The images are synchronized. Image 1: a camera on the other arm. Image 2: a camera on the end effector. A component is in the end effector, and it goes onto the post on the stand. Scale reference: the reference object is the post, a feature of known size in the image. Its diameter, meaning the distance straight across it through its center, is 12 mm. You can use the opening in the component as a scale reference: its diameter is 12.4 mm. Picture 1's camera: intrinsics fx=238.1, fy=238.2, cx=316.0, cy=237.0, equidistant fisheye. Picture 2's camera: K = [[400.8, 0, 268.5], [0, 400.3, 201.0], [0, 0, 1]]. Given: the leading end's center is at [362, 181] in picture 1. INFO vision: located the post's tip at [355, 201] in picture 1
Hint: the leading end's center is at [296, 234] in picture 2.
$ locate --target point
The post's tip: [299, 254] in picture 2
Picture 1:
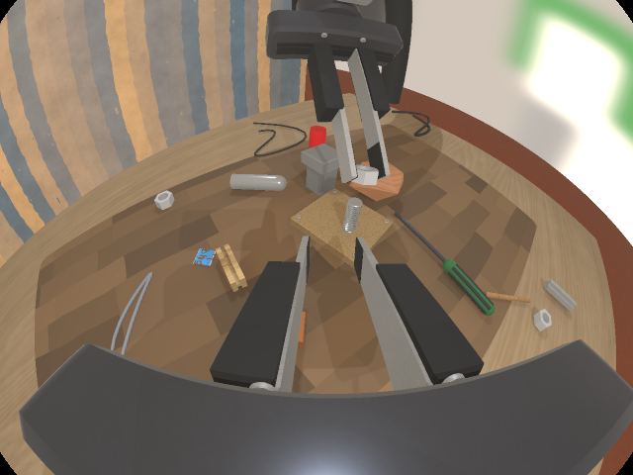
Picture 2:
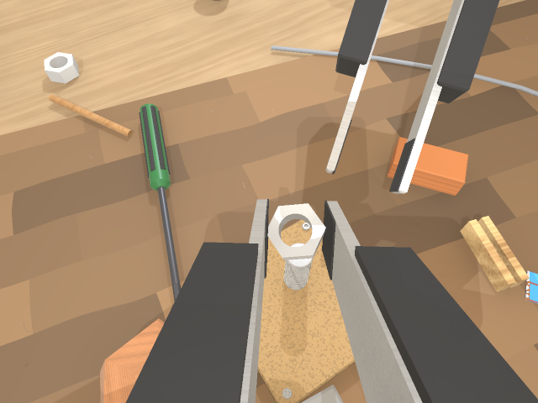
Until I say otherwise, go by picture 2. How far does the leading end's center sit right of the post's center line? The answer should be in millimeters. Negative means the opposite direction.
-2.4

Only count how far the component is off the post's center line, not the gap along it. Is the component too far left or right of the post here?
left
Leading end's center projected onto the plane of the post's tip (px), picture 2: [294, 254]
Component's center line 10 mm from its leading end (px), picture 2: [295, 230]
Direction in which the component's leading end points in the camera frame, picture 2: [0.11, 0.24, 0.96]
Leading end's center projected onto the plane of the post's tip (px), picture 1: [358, 201]
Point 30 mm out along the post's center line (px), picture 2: [305, 221]

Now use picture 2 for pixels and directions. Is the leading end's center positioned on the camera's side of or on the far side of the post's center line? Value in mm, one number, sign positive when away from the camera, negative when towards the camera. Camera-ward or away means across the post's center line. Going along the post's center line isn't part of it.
-0.5

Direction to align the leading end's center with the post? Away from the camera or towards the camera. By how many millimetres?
0.5 mm away
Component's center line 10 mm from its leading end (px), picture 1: [365, 168]
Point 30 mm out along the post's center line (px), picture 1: [362, 169]

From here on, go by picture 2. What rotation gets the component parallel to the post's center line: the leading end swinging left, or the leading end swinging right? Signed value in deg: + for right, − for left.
-4

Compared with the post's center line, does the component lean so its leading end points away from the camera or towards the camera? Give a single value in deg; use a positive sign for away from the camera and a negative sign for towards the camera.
+18

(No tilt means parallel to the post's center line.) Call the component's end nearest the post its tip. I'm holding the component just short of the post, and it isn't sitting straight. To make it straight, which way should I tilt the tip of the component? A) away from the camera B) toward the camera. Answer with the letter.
B
